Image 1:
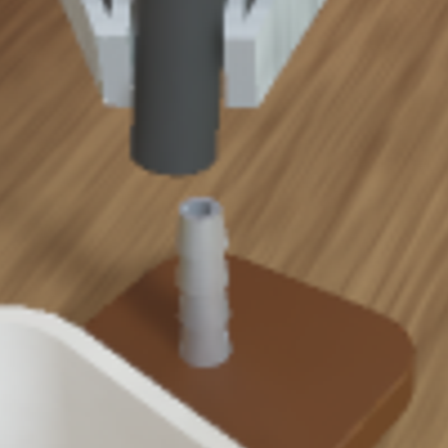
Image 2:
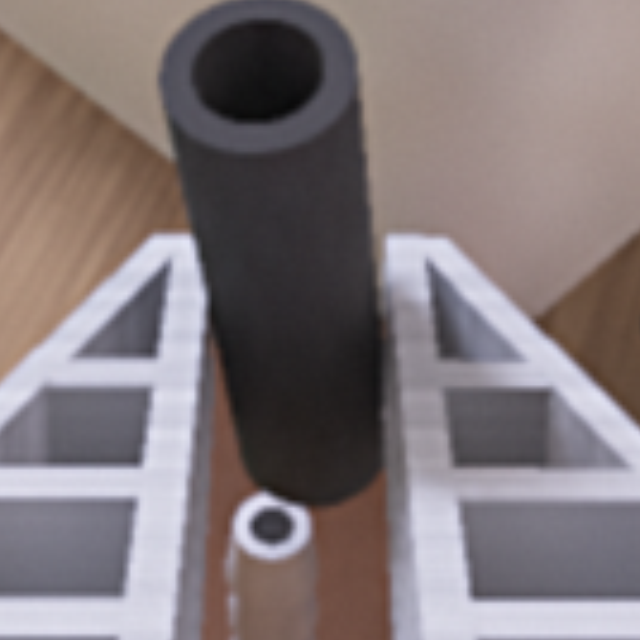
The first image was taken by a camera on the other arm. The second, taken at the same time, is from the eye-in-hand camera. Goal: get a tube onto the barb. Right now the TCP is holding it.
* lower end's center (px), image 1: (172, 157)
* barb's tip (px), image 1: (200, 208)
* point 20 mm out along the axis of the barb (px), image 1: (195, 75)
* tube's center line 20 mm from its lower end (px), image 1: (182, 9)
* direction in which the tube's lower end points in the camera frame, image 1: [-0.10, 0.90, 0.42]
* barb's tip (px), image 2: (272, 525)
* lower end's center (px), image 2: (314, 439)
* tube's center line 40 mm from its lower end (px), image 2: (261, 94)
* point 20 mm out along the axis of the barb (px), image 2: (270, 352)
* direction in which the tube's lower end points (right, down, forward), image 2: [0.08, 0.64, 0.76]
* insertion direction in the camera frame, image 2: [-0.01, 0.75, 0.66]
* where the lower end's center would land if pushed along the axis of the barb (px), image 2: (314, 510)
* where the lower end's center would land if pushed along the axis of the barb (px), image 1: (175, 214)

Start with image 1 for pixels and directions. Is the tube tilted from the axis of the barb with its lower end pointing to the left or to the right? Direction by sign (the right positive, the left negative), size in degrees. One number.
-5.4

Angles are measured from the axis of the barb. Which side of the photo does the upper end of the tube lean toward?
The right.

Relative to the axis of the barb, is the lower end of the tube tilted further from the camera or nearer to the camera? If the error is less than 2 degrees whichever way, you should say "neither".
nearer

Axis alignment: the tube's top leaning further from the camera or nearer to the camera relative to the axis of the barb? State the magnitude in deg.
further, 7.9 degrees

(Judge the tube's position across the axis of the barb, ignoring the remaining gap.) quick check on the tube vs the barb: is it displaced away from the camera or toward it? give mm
toward the camera, 1.0 mm

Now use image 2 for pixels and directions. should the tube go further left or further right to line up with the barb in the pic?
further left

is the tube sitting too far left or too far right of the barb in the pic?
too far right
